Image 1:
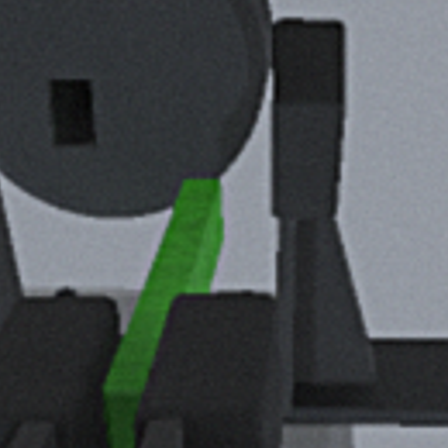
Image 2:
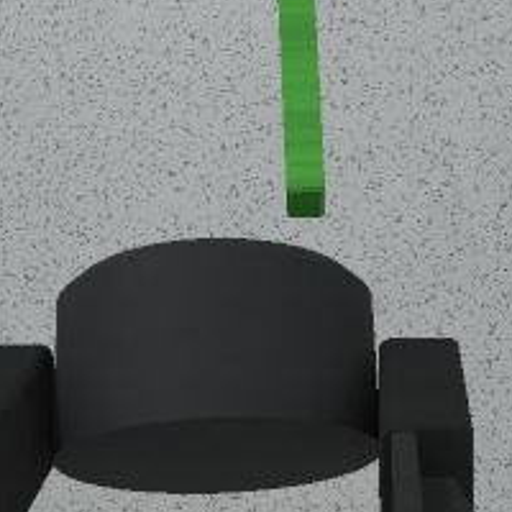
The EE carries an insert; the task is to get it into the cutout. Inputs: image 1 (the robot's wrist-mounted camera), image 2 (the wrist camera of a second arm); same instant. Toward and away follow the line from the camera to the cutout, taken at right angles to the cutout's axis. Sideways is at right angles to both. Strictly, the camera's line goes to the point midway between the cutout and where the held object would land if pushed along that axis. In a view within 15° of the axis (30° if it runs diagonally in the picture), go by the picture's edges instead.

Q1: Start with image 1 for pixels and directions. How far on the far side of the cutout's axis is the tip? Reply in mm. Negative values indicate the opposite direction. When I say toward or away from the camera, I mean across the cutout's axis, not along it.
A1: 2.7

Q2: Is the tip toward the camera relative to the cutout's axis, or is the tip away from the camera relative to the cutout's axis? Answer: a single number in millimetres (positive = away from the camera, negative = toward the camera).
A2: 2.7

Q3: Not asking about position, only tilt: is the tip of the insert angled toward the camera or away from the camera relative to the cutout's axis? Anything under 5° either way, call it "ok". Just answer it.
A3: ok
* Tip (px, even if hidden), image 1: (204, 208)
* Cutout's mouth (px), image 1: (73, 112)
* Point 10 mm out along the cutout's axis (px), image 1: (60, 131)
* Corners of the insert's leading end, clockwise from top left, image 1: (188, 182), (218, 181), (220, 234), (191, 234)
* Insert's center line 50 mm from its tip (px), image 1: (161, 340)
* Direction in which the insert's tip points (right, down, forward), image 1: [-0.01, -0.31, 0.95]
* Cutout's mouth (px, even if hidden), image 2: (178, 279)
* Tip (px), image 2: (306, 205)
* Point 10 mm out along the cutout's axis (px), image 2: (177, 208)
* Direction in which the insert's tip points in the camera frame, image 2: [0.07, 0.93, -0.35]
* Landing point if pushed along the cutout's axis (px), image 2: (307, 236)
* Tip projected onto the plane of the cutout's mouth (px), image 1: (207, 199)

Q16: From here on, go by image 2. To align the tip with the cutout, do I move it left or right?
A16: Left

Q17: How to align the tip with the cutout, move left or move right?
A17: Left
